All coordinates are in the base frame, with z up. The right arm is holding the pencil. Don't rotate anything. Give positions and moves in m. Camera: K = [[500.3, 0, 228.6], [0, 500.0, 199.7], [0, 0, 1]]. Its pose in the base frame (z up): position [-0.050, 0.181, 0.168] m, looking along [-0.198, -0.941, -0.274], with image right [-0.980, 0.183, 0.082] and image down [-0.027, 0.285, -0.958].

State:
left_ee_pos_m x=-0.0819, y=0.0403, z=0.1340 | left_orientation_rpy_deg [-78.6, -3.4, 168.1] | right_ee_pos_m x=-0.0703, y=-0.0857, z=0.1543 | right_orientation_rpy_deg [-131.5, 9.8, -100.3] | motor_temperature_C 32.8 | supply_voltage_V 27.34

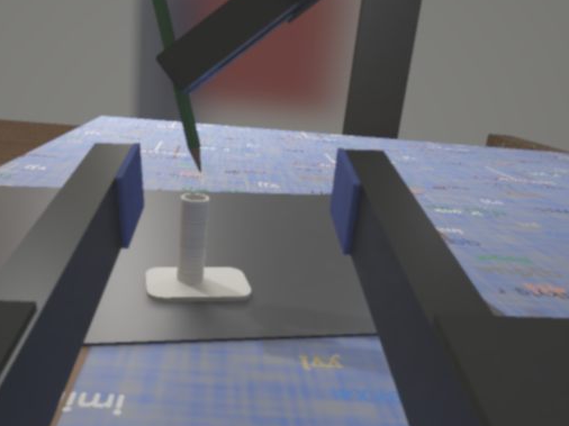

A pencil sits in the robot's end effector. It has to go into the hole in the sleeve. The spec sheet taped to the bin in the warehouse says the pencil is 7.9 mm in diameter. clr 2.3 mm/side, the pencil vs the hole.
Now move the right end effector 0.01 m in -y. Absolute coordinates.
x=-0.0703, y=-0.0957, z=0.1543
